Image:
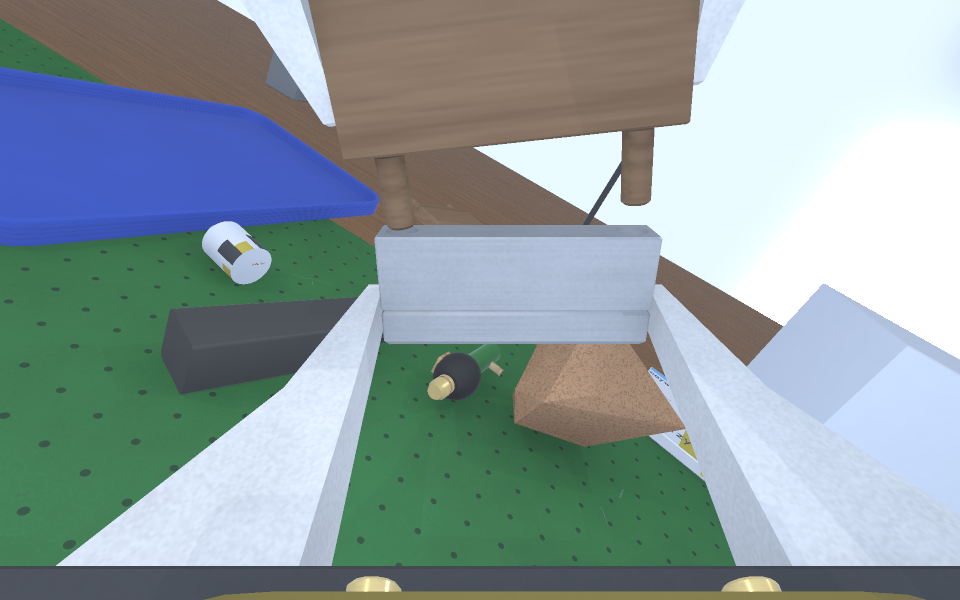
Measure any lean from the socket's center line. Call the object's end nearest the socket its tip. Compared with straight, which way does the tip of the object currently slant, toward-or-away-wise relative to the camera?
Away from the camera

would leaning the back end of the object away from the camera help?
yes

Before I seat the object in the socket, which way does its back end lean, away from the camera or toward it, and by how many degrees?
Toward the camera, by 2 degrees.

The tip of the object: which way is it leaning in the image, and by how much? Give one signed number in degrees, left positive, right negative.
-6°

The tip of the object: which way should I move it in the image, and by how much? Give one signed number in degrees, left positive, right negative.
6°

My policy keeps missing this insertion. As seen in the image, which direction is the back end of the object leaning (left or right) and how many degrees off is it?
Left, 6 degrees
